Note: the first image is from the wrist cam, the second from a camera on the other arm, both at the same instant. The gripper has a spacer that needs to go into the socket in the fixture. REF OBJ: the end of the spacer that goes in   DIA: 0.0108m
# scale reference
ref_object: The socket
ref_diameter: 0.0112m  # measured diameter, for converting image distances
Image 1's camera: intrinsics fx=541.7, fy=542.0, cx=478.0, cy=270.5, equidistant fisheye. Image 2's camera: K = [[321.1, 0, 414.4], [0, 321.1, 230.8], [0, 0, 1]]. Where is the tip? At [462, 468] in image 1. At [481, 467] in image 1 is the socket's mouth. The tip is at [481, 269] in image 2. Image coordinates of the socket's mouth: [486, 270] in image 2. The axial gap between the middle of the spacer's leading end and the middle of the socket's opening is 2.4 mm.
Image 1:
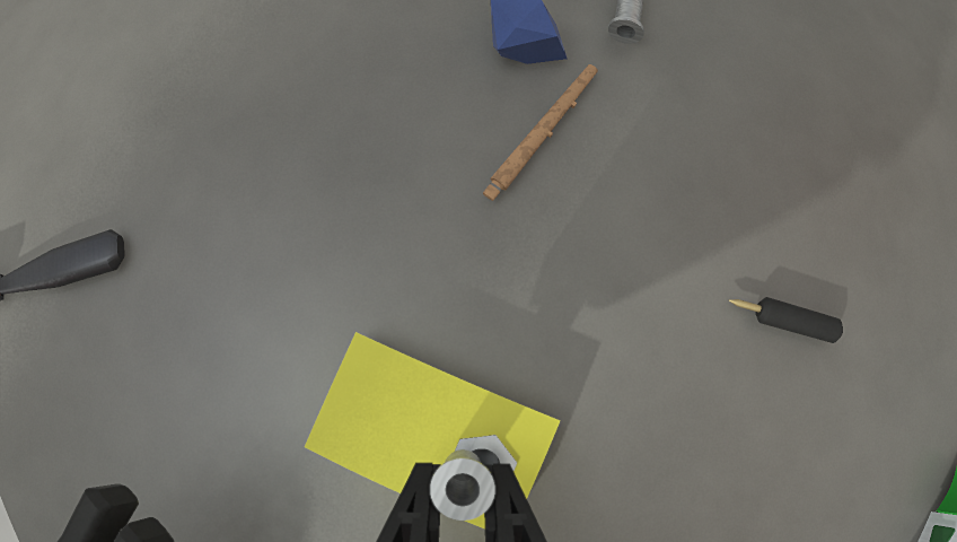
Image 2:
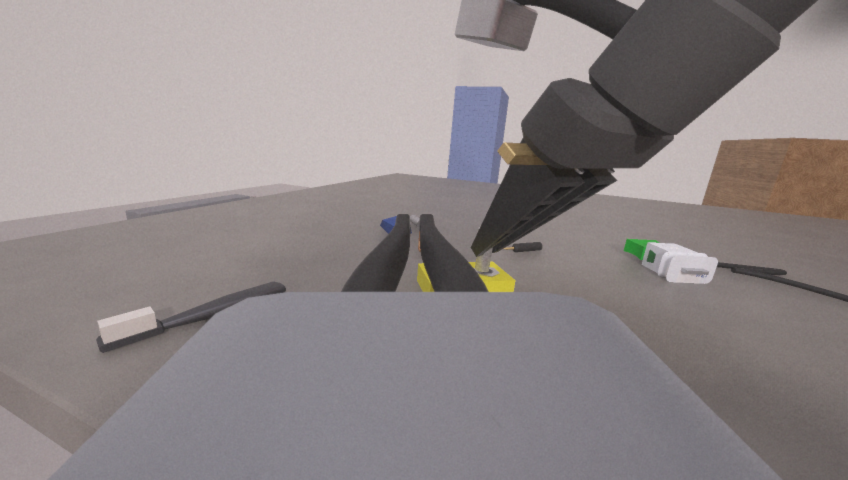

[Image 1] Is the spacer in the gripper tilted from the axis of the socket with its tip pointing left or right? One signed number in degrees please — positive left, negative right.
0
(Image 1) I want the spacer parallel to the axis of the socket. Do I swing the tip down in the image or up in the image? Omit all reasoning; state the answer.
Down
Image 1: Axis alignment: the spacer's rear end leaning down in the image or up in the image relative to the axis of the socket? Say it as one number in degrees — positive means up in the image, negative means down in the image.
-2
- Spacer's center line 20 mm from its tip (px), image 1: [462, 480]
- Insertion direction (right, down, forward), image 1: [-0.03, 0.24, 0.97]
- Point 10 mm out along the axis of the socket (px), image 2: [487, 258]
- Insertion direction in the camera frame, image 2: [-0.06, 0.96, 0.28]
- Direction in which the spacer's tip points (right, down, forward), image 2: [-0.08, 0.95, 0.30]
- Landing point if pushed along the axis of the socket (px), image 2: [481, 271]
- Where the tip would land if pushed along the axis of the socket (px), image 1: [462, 467]
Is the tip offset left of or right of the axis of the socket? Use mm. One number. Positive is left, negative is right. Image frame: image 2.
3.5
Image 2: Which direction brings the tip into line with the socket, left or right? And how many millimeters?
3.5 mm right
